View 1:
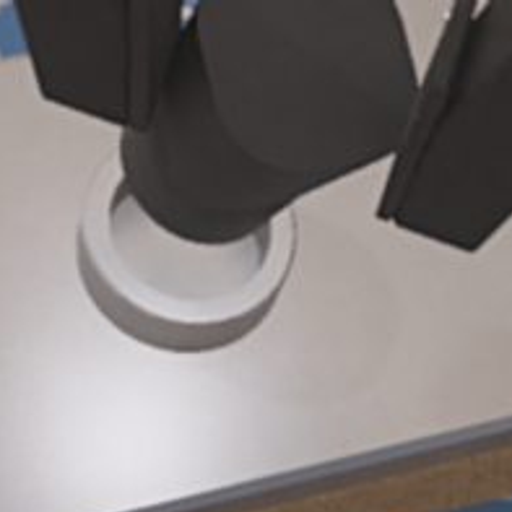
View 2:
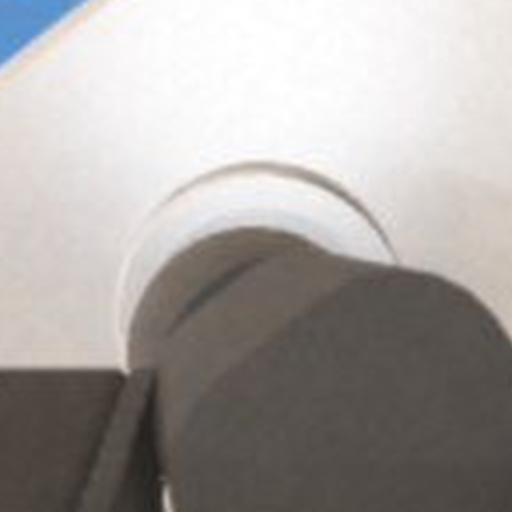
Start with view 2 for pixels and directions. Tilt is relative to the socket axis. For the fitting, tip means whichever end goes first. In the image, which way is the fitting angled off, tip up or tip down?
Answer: Tip up

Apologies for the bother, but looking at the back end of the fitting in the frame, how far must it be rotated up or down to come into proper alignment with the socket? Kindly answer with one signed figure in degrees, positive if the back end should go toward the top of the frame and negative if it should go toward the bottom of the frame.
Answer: +2°

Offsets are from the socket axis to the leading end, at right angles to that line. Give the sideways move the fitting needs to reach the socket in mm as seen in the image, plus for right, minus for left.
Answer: +1.0 mm

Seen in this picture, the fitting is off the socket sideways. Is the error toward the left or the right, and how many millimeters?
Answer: Toward the left, 1.0 mm

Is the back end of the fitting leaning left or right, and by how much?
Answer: Right, 13°

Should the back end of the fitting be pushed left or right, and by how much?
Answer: Left, 13°
